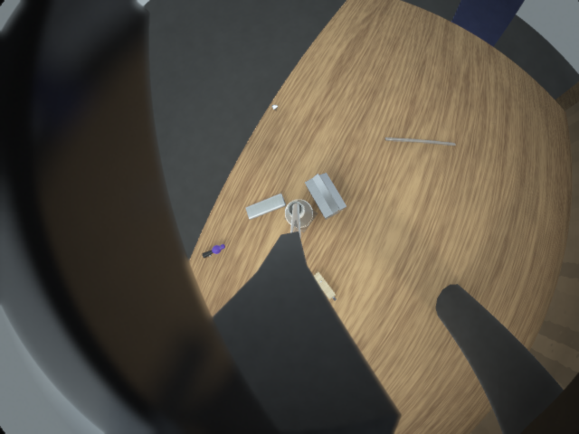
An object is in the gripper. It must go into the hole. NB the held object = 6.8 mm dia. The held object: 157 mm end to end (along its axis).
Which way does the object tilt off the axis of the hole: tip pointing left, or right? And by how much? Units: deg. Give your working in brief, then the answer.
Tip at (295, 206)
50 mm back along its center line: (295, 218)
If it were straight, that would be at (291, 200)
The difference has a component of 3.7 px right
At about 1.2 px/mm, that's 3.7 / 1.2 = 3.1 mm
Its tail end leans asin(3.1 / 50) = 4° that way, so its tip points left
Answer: 4° left
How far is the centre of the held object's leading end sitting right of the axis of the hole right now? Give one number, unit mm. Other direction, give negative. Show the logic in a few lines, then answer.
Tip at (295, 206), hole at (295, 208)
Gap along the axis ≈ 10.8 mm
Pushed straight in, it lands at (296, 207)
Its miss has a component of 1.2 px right
Scale that way ≈ 0.91 px/mm
Offset = 1.2 / 0.91 = 1.3 mm
Answer: 1.3
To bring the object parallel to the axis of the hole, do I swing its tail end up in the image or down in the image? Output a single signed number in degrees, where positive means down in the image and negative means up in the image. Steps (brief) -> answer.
Tip at (295, 206)
50 mm back along its center line: (295, 218)
If it were straight, that would be at (291, 200)
The difference has a component of 17.3 px down in the image
At about 1.19 px/mm, that's 17.3 / 1.19 = 14.5 mm
Its tail end leans asin(14.5 / 50) = 17° that way, so its tip points up in the image
Answer: -17
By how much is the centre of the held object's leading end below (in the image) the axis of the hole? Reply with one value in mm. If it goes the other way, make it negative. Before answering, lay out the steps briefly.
Tip at (295, 206), hole at (295, 208)
Gap along the axis ≈ 10.8 mm
Pushed straight in, it lands at (296, 207)
Its miss has a component of 1.4 px up in the image
Scale that way ≈ 0.9 px/mm
Offset = 1.4 / 0.9 = 1.6 mm
Answer: -1.6
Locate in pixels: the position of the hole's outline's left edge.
(289, 209)
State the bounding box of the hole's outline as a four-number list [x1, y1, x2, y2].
[289, 202, 301, 215]
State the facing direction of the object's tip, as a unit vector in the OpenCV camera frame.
[0.02, -0.24, 0.97]
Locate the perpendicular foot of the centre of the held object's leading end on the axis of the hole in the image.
(294, 208)
